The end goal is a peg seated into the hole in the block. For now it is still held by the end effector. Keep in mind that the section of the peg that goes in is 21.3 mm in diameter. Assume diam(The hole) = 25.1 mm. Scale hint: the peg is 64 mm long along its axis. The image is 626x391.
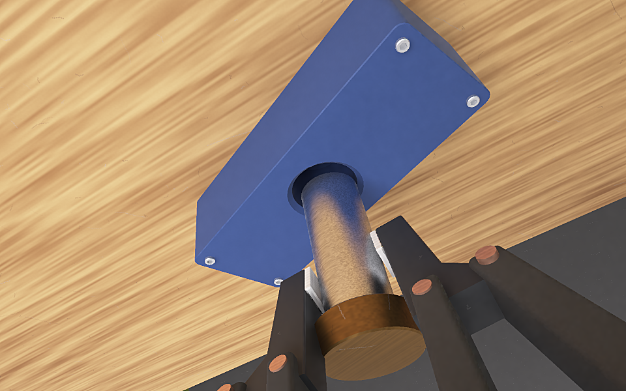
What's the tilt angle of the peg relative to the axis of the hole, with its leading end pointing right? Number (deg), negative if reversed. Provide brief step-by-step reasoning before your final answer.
Leading end at [329, 193]
50 mm back along its center line: [361, 312]
If it were straight, that would be at [361, 312]
The difference has a component of 0.4 px right
At about 3.42 px/mm, that's 0.4 / 3.42 = 0.1 mm
Its back end leans asin(0.1 / 50) = 0° that way
So: 0
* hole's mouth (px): [325, 191]
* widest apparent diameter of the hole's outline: 67 px
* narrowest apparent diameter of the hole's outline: 47 px
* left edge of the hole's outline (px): [293, 200]
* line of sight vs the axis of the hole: 46°
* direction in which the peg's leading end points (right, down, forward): [-0.16, -0.70, 0.70]
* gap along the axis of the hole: 1.2 mm
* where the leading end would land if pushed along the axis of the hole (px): [328, 191]
